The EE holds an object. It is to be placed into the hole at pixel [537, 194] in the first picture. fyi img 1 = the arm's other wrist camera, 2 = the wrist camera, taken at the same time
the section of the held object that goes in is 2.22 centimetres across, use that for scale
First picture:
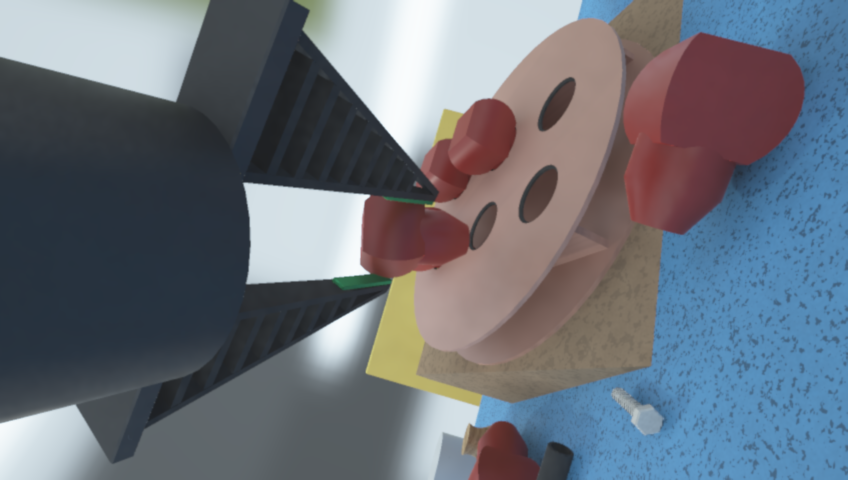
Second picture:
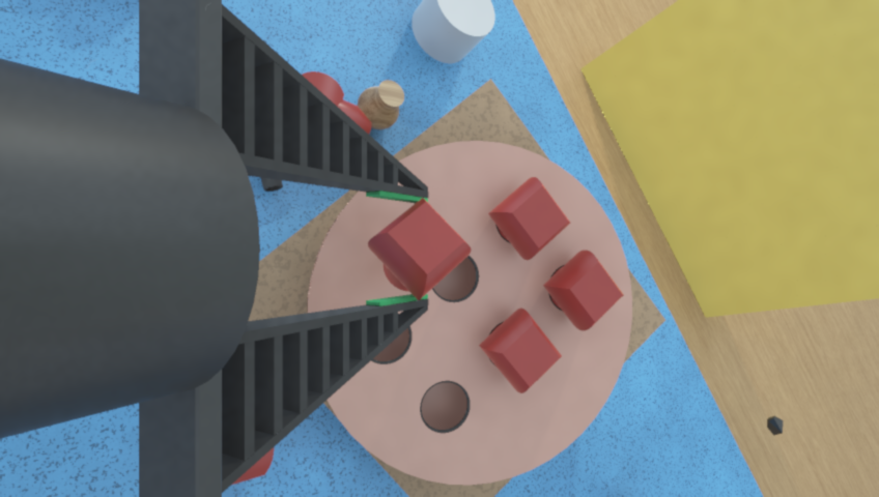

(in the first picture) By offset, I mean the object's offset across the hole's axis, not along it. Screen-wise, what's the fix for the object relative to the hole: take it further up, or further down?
Take it further up on the screen.

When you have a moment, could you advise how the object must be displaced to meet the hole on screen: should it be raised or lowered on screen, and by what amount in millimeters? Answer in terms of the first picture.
Raised, 28.3 mm

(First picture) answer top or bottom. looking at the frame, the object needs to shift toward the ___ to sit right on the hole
top

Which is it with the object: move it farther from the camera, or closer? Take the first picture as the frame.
Move it closer to the camera, 11.4 mm.

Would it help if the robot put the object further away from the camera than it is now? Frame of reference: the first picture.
No

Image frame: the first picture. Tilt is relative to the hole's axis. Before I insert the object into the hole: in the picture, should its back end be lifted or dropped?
Lifted

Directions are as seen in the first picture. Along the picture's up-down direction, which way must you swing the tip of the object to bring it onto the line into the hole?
Downward

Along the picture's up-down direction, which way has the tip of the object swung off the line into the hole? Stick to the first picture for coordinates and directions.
Upward

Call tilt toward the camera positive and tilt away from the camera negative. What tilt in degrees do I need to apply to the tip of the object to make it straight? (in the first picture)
-3.1°
